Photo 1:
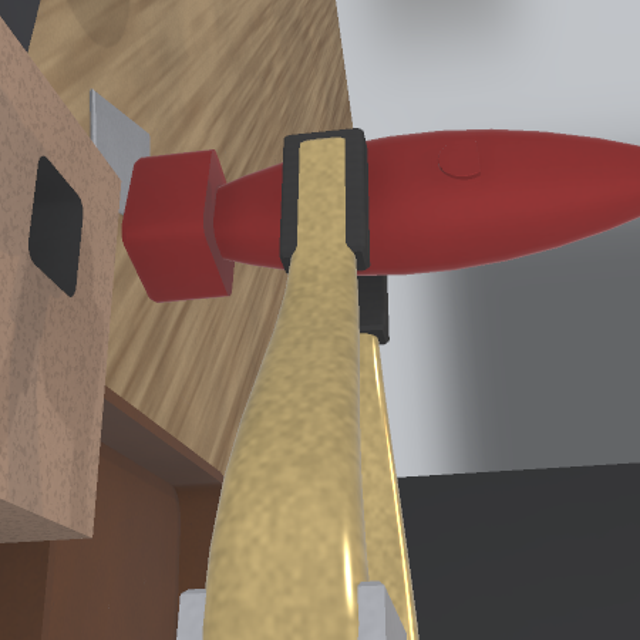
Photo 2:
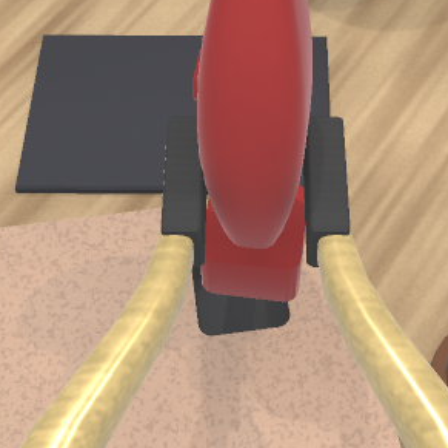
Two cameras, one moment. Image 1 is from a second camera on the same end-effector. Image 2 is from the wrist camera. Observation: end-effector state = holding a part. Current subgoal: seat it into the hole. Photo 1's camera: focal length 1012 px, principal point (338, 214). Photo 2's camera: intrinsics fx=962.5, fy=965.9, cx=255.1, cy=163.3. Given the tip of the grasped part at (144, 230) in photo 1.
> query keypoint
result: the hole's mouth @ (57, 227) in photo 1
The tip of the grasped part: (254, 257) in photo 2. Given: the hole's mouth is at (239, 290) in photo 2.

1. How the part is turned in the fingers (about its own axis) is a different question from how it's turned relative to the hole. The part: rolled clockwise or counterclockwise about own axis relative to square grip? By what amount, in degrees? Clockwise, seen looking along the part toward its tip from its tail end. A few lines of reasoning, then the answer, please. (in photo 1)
Across its tip, its midline runs from (136, 272) to (151, 191)
Square in the fingers, that would run from (139, 276) to (149, 187)
So it's rolled about 8° clockwise
=> Clockwise, 8°
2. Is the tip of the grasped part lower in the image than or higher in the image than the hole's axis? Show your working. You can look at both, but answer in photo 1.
Tip at (144, 230), hole at (57, 227)
Gap along the axis ≈ 11.9 mm
Pushed straight in, it lands at (64, 238)
Its miss has a component of 11.4 px toward the bottom of the picture
Scale that way ≈ 7.04 px/mm
Offset = 11.4 / 7.04 = 1.6 mm
=> Lower
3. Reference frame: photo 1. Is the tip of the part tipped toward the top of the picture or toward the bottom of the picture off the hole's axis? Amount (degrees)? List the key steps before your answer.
Tip at (144, 230)
50 mm back along its center line: (499, 194)
If it were straight, that would be at (500, 196)
The difference has a component of 2.6 px toward the top of the picture
At about 7.38 px/mm, that's 2.6 / 7.38 = 0.4 mm
Its tail end leans asin(0.4 / 50) = 0° that way
=> 0°
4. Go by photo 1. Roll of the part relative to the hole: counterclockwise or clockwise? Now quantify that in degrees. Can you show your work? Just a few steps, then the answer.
Across its tip, its midline runs from (136, 272) to (151, 191)
Matched to the hole, that would run from (141, 280) to (147, 183)
So it's rolled about 16° clockwise
=> Clockwise, 16°
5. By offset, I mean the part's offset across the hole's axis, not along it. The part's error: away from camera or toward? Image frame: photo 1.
Away from the camera.
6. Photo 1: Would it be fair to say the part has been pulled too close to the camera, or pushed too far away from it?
pushed
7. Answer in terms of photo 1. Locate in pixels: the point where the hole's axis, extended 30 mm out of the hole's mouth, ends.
(265, 207)
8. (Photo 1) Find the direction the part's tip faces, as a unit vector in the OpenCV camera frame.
[-0.99, 0.10, 0.12]
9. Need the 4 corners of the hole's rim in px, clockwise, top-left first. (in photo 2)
(189, 256), (277, 245), (292, 325), (199, 337)
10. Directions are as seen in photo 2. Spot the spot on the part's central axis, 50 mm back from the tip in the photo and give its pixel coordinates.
(255, 57)
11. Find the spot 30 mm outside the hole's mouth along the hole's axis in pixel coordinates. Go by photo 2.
(237, 198)
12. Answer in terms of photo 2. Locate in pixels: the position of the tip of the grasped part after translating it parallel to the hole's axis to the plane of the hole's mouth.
(254, 290)
